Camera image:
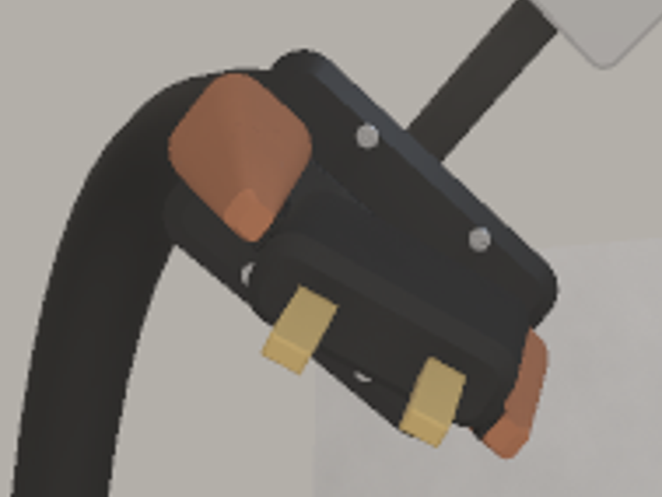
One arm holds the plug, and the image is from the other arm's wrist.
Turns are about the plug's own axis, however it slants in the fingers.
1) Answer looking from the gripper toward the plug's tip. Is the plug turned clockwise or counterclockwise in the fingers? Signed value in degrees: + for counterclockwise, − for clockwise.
-13.7
